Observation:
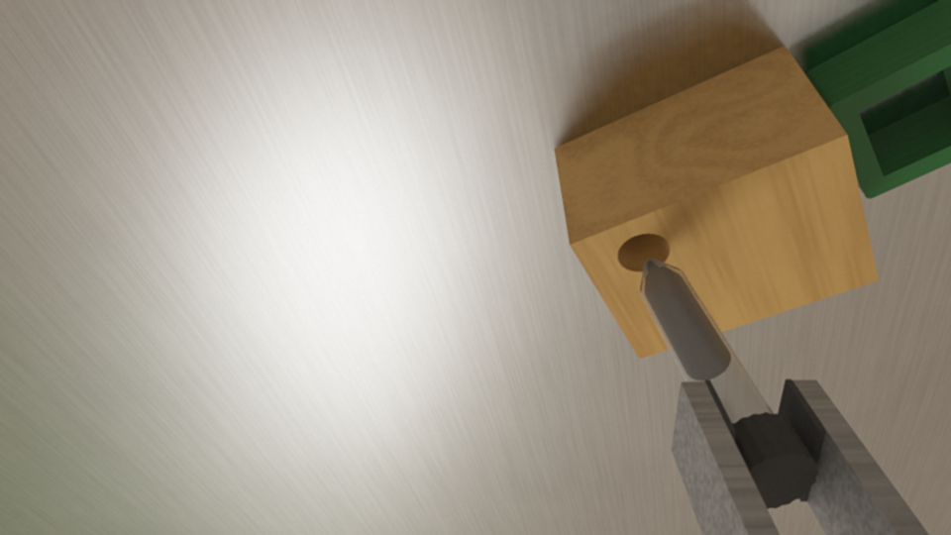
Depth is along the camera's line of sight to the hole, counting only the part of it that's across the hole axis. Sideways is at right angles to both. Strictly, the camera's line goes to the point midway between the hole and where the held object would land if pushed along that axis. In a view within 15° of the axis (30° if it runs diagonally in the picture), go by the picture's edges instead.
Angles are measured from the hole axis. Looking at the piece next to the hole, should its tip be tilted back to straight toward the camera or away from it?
Its tip should be tilted back toward the camera.

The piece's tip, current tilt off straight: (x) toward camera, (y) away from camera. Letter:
y

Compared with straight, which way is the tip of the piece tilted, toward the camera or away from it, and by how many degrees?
Away from the camera, 8°

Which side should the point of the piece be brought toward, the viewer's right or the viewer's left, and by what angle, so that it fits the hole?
The viewer's right, 9°

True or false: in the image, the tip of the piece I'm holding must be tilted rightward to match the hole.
True

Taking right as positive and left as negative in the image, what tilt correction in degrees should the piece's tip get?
9°

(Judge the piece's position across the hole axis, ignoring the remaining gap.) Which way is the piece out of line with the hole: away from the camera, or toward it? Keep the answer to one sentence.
It is out of line away from the camera.

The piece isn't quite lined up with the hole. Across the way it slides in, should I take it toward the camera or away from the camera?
toward

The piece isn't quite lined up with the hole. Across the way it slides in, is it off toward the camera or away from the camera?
away

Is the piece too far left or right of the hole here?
right

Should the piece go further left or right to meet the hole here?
left

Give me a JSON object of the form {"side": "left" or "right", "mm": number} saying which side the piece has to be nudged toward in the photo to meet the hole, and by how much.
{"side": "left", "mm": 1}
